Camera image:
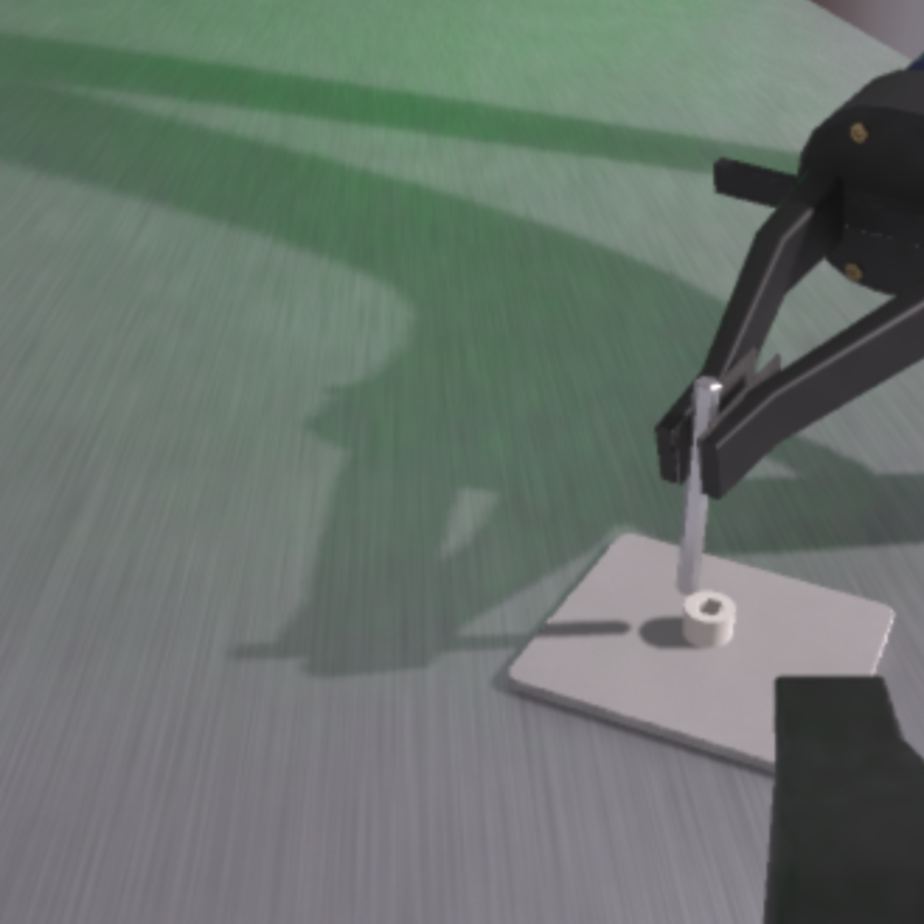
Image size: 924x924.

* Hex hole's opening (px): [710, 606]
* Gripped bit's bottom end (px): [686, 589]
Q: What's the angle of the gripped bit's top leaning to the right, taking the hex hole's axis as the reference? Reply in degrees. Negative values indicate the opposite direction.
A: 0
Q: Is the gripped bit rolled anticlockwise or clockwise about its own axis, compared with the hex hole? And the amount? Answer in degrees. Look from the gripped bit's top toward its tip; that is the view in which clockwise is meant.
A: Unclear from this view: somewhere between 7° clockwise and 40° anticlockwise. A closer look or another angle would help.
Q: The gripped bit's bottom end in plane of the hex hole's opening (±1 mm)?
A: No
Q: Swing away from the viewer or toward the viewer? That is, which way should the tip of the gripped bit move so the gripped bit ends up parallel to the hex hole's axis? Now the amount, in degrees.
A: Toward, 2°
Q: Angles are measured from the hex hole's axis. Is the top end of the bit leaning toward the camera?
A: Yes
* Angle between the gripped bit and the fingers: 78°
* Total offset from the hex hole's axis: 6 mm
